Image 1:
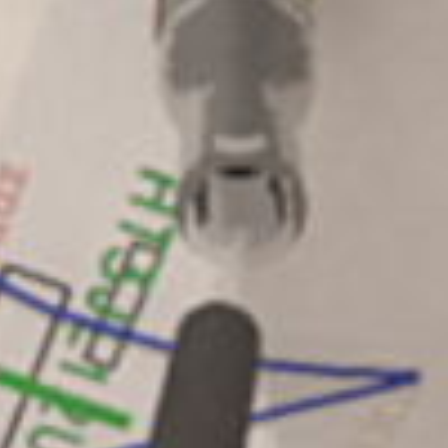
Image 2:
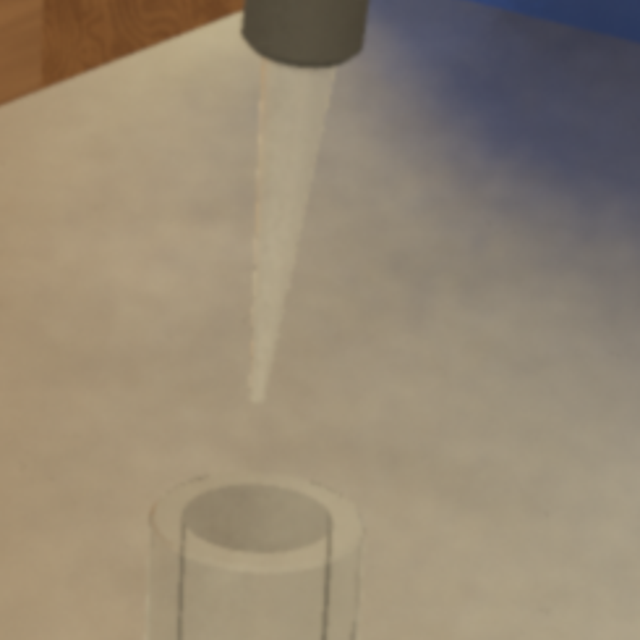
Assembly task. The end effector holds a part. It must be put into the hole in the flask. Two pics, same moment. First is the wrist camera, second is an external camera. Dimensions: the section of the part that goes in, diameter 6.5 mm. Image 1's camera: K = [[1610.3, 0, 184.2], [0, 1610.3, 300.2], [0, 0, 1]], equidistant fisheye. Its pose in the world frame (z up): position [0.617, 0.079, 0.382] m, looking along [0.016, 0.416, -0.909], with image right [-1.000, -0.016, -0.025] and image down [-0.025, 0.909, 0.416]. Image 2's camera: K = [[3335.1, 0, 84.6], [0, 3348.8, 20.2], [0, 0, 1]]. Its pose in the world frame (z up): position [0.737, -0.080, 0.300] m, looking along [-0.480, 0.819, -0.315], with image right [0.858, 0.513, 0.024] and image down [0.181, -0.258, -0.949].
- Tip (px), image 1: [240, 232]
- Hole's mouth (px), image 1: [240, 209]
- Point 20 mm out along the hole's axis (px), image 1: [241, 263]
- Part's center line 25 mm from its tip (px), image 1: [225, 308]
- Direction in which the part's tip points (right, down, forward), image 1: [0.11, -0.41, 0.90]
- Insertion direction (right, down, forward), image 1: [0.03, -0.42, 0.91]
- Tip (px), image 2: [256, 399]
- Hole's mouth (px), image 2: [257, 517]
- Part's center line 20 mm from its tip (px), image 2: [282, 193]
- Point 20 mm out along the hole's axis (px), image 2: [266, 313]
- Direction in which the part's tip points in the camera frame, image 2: [-0.09, 0.93, 0.35]
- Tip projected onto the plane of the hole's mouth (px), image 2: [251, 524]
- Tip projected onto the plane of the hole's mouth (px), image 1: [239, 200]

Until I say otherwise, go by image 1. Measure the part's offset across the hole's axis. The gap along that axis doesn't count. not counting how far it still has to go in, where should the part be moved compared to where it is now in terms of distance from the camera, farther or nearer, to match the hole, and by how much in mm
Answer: farther, 1.4 mm

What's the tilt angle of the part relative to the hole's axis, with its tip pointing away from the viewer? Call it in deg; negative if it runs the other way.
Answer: 0.2

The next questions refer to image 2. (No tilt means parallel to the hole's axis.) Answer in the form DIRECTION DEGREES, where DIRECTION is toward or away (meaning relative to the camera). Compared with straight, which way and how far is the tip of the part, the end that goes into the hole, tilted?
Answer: away 2.1

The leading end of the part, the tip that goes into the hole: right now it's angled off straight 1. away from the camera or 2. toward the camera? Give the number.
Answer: 1
